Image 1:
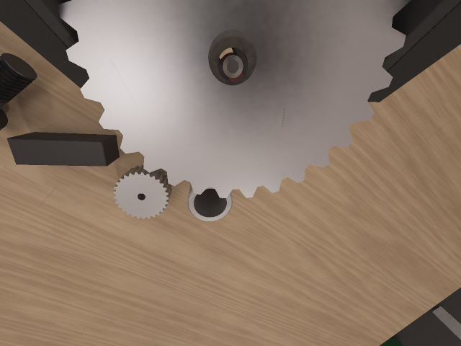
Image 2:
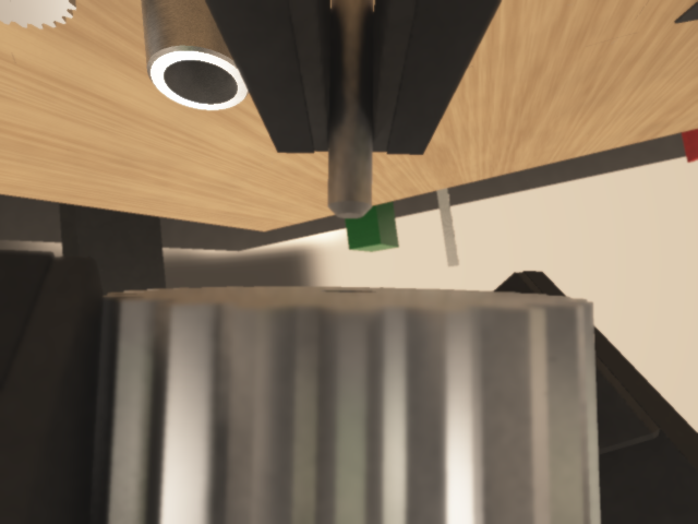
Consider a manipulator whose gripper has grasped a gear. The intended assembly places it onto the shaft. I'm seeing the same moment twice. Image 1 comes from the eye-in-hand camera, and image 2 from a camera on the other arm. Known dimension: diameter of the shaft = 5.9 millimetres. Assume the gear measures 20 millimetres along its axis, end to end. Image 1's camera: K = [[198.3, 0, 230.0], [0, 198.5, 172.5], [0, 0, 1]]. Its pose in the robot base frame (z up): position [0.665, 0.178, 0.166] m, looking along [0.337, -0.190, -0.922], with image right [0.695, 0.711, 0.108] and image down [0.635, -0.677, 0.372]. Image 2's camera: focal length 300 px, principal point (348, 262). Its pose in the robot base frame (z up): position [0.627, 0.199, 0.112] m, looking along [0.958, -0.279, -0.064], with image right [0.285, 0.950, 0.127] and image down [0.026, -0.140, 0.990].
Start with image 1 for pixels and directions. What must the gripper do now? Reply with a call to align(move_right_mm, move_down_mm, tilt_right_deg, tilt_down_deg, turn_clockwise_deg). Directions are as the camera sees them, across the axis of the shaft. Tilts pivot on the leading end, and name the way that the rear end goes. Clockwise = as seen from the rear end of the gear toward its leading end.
align(0.0, -0.1, 0, 0, 0)
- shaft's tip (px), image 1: (232, 66)
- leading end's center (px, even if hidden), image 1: (232, 65)
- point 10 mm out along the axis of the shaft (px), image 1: (232, 64)
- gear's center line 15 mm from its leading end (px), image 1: (232, 61)
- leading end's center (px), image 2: (348, 291)
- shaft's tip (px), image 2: (349, 215)
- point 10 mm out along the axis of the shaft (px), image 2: (348, 292)
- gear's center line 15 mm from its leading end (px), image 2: (346, 409)
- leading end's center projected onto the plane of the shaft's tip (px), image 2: (349, 216)
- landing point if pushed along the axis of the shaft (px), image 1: (232, 67)
